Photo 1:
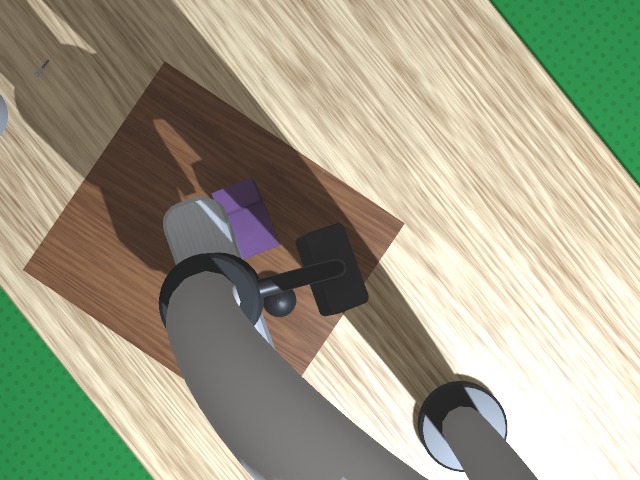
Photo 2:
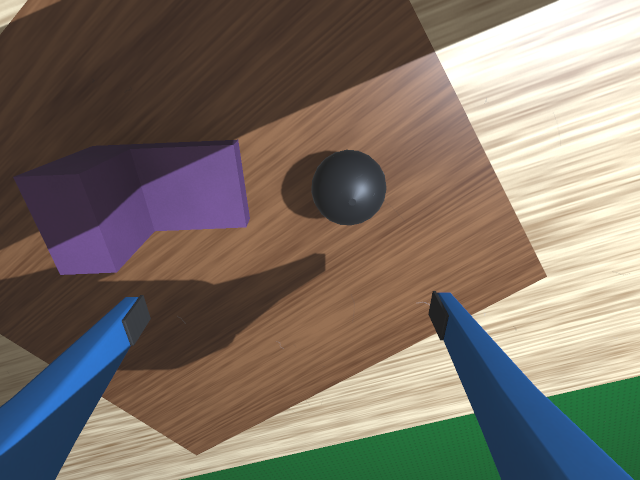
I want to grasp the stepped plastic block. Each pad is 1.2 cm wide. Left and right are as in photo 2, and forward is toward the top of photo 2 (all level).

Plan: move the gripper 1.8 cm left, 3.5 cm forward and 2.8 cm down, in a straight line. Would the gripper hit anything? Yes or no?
Yes

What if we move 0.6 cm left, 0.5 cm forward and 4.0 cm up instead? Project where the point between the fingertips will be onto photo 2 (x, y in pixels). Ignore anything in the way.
(258, 383)

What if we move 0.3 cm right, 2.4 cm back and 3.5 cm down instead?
(301, 297)

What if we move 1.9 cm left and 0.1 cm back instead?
(240, 308)

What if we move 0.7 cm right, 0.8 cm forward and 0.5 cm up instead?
(306, 295)
